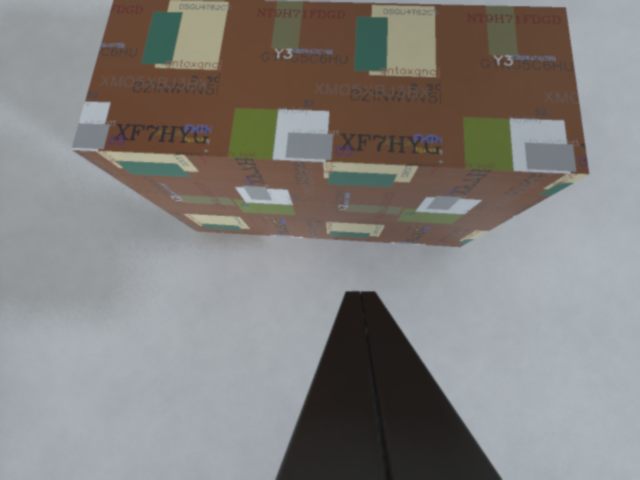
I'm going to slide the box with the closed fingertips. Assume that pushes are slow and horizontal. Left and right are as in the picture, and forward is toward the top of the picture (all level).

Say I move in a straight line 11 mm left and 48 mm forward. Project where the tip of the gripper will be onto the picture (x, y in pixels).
(328, 170)

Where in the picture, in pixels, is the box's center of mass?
(328, 151)

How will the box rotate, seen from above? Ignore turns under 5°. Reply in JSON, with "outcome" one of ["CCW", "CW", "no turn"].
{"outcome": "no turn"}
